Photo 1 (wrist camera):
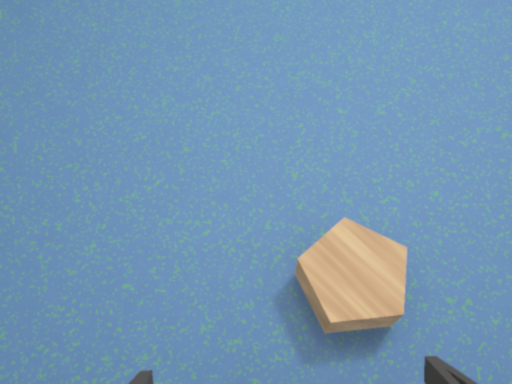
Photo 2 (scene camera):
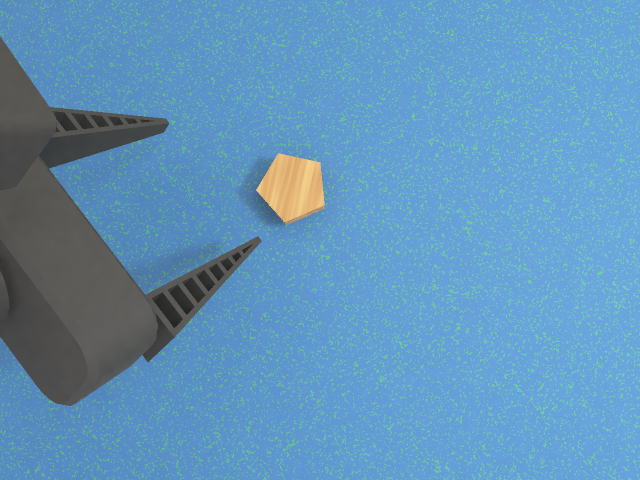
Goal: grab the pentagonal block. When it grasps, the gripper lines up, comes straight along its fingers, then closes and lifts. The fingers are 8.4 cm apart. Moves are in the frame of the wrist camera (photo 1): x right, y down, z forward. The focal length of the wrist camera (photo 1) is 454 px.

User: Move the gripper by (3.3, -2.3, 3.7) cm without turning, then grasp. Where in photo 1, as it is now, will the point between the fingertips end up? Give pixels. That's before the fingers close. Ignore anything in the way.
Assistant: (368, 278)

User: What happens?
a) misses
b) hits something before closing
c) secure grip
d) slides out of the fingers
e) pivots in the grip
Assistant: c

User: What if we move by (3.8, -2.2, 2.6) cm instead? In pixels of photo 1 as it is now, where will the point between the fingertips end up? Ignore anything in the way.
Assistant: (388, 286)
